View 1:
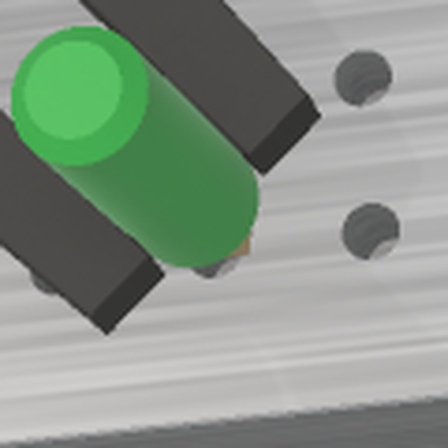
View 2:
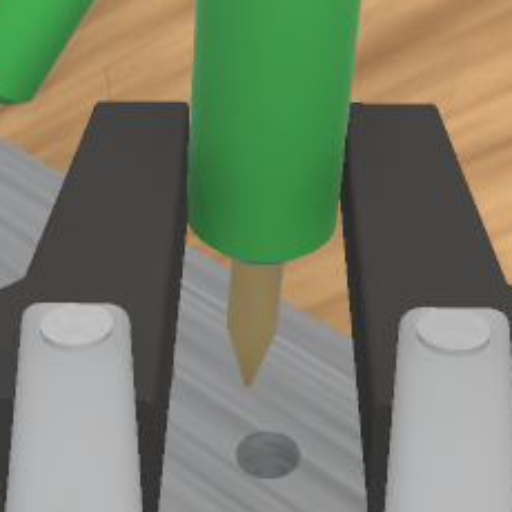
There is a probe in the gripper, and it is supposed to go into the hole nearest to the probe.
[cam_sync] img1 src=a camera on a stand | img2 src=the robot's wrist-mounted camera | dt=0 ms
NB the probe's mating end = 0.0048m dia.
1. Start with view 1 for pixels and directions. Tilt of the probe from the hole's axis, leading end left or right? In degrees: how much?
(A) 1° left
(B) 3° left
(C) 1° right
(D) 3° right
D
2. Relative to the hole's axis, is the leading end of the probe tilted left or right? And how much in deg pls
3° right
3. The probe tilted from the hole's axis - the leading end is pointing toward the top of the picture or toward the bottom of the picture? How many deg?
2° up
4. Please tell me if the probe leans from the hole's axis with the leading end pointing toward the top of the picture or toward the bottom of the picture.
up
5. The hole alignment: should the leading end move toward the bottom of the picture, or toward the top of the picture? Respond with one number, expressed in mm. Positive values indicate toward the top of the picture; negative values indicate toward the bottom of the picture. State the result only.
2
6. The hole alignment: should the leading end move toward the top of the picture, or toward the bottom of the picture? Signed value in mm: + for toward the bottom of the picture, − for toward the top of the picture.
-2
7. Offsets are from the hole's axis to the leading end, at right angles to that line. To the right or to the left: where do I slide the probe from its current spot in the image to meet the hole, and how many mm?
To the left, 4 mm
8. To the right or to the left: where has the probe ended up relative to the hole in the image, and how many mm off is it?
To the right, 4 mm
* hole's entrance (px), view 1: [213, 250]
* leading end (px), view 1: [247, 251]
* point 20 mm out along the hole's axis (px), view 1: [167, 191]
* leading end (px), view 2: [247, 384]
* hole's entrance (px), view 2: [267, 454]
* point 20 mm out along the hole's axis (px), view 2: [269, 285]
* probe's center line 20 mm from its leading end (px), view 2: [261, 212]
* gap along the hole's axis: 5 mm
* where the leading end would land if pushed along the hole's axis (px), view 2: [247, 419]
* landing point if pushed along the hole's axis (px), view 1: [257, 264]
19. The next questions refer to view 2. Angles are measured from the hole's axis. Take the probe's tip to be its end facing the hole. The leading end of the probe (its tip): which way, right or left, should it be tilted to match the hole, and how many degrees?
Right, 4°
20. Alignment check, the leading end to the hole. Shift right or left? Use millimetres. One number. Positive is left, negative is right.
-2
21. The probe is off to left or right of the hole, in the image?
Left
